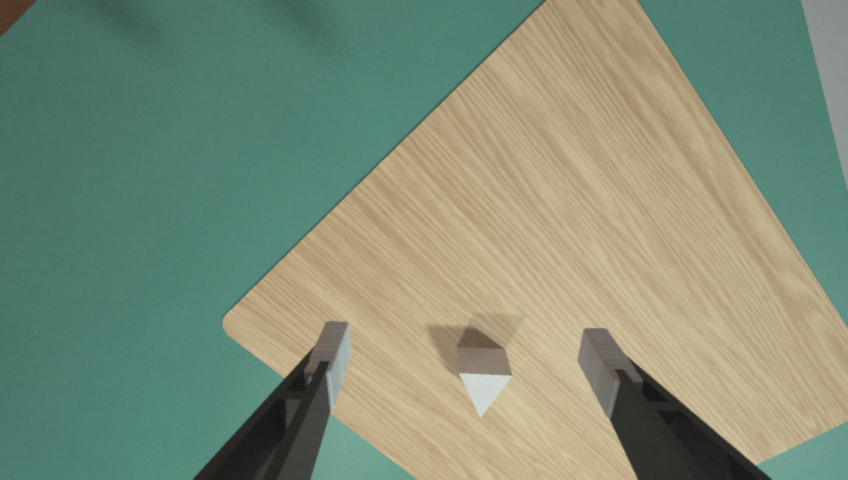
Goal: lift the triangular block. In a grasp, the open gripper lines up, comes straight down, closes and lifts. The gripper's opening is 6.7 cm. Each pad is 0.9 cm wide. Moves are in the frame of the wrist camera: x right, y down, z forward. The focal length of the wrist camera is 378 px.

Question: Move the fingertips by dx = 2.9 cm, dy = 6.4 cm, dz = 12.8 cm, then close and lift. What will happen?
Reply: It's held firmly, and lifts cleanly.
